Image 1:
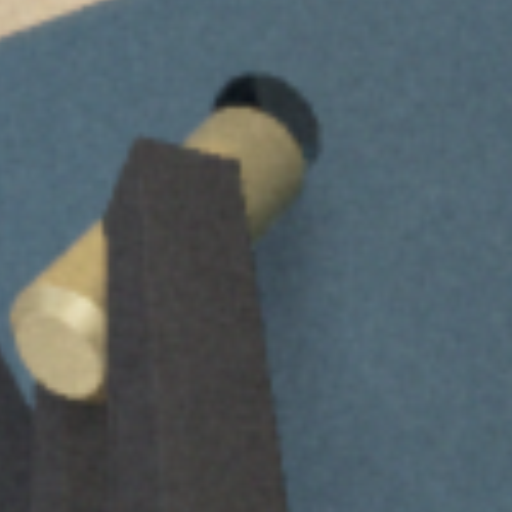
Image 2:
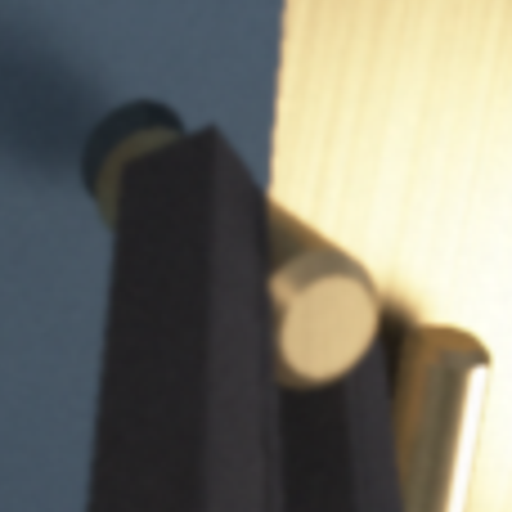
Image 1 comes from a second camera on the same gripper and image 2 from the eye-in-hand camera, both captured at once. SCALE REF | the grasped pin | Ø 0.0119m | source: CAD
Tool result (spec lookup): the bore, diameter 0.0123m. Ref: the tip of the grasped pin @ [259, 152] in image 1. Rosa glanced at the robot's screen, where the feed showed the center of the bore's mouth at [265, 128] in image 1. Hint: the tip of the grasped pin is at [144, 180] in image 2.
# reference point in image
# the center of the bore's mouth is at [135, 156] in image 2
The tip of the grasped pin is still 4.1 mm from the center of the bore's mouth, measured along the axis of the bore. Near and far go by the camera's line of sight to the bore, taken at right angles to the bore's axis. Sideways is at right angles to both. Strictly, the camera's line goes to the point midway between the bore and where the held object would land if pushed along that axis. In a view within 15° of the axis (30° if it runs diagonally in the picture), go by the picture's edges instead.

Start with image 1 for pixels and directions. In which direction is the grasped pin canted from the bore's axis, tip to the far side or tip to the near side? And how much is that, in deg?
near side, 3 deg
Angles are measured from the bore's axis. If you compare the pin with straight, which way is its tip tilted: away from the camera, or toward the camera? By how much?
Toward the camera, 3 degrees
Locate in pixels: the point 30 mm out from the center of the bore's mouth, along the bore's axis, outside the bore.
[114, 270]
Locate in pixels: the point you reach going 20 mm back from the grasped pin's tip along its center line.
[157, 256]
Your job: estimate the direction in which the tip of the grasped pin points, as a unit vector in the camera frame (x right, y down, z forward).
[0.53, -0.36, 0.77]
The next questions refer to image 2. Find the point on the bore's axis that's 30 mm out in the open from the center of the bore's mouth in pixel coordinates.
[287, 278]
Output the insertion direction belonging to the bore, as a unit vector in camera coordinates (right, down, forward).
[-0.49, -0.21, 0.85]
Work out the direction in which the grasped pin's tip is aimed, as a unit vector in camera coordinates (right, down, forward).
[-0.45, -0.16, 0.88]
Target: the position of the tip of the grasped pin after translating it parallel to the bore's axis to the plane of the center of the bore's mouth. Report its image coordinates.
[126, 166]
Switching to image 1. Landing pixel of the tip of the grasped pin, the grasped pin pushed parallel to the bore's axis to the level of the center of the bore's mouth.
[277, 135]
